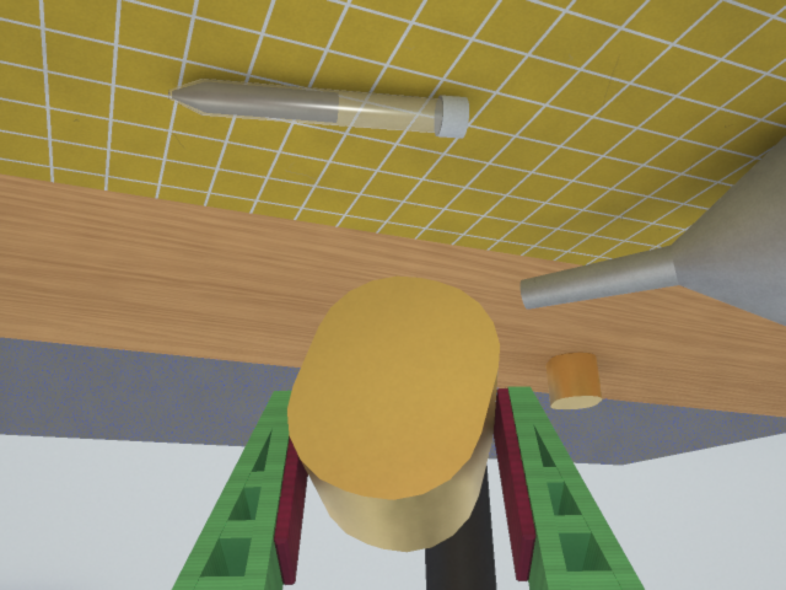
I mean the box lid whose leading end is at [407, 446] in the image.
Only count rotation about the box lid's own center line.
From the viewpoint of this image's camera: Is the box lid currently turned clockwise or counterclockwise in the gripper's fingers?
Clockwise
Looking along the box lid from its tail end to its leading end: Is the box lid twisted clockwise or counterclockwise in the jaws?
Clockwise
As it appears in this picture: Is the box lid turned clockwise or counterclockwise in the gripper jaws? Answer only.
Clockwise
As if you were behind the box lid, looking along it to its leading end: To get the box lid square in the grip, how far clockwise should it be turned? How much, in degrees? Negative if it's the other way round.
-18
